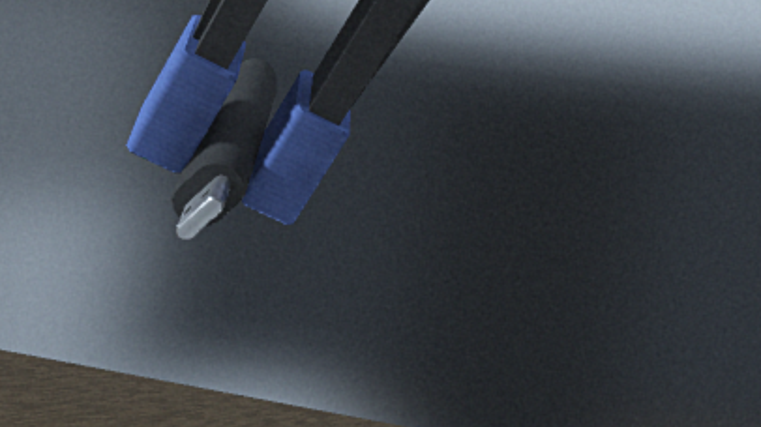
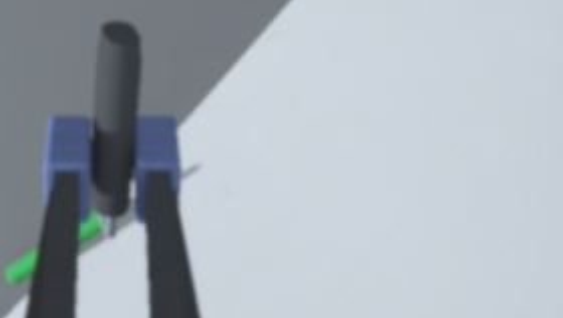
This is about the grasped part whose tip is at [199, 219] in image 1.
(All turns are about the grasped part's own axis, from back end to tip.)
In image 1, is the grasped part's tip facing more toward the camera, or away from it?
Toward
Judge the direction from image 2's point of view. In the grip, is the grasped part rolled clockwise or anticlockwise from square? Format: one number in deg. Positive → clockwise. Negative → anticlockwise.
-15
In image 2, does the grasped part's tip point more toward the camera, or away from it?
Away
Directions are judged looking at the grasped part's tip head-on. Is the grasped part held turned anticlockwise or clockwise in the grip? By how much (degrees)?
15° clockwise
